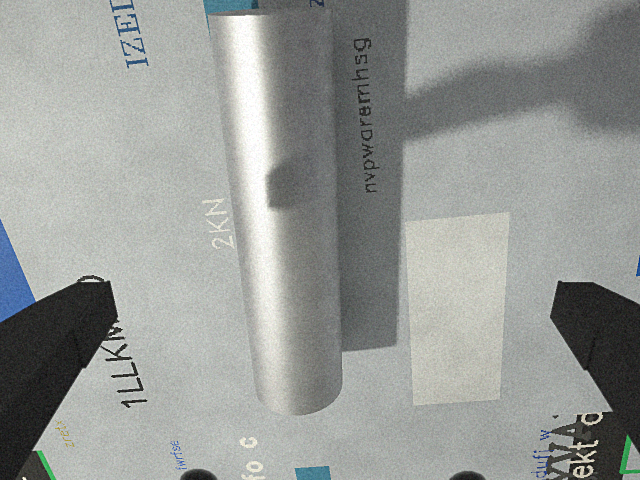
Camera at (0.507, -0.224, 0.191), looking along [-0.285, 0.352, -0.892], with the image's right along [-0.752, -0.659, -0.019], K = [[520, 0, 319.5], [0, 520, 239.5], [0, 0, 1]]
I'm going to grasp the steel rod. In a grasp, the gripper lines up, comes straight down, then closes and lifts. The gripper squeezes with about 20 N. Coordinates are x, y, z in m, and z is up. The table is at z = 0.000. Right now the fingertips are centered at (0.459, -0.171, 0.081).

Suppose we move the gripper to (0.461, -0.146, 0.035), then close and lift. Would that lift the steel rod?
No

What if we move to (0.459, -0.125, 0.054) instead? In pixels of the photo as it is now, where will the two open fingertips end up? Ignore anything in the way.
(74, 338) and (408, 339)

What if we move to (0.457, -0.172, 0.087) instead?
(115, 312) and (573, 313)

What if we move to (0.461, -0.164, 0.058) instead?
(124, 264) and (499, 264)

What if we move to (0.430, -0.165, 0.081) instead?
(195, 369) and (604, 371)

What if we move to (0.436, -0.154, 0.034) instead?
(195, 290) and (504, 290)

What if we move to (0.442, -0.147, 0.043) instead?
(163, 306) and (485, 307)
